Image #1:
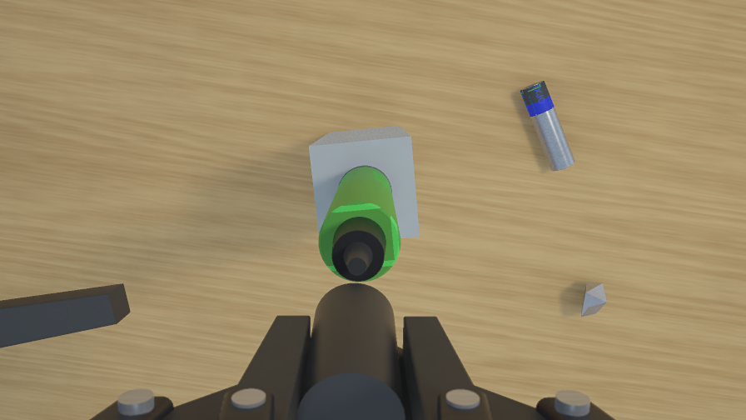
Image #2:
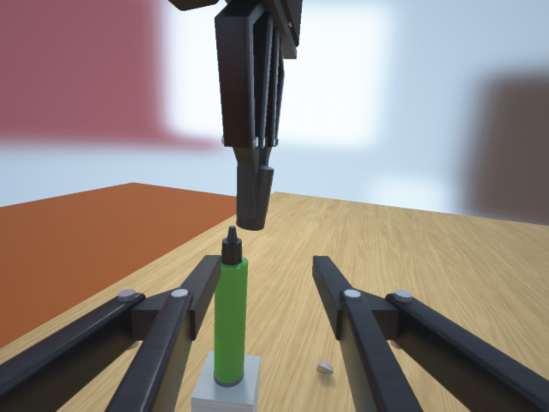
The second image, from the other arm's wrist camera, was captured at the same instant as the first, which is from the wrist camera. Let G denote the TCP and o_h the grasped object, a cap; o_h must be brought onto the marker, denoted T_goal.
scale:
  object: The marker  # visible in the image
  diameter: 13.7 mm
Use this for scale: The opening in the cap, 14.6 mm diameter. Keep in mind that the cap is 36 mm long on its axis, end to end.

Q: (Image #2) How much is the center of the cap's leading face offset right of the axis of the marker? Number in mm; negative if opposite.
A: +11
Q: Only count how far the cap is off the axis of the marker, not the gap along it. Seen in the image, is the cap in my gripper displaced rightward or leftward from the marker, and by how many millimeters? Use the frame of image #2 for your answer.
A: Rightward, 11 mm
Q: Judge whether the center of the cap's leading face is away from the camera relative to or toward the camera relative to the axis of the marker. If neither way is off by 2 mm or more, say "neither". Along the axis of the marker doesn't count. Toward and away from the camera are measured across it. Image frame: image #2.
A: toward
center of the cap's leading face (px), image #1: [354, 319]
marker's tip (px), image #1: [357, 266]
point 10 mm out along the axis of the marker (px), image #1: [355, 279]
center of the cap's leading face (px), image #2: [250, 225]
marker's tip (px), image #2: [232, 226]
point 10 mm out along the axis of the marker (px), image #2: [232, 211]
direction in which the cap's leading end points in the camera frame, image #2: [-0.16, 0.95, 0.25]
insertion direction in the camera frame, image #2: [-0.06, 0.97, 0.25]
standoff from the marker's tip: 2 mm
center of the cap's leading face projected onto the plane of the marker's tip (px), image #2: [249, 229]
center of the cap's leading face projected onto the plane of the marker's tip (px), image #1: [354, 315]
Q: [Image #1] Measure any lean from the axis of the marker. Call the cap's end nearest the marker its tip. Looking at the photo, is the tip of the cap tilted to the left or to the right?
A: To the left.
